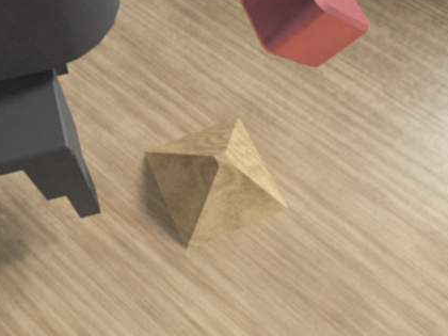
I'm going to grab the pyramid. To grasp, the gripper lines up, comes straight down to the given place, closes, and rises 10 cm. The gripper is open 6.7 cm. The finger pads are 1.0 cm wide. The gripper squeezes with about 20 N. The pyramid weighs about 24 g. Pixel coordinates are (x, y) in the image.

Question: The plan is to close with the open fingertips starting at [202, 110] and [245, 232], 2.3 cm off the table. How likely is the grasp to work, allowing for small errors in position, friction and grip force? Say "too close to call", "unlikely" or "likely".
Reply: unlikely
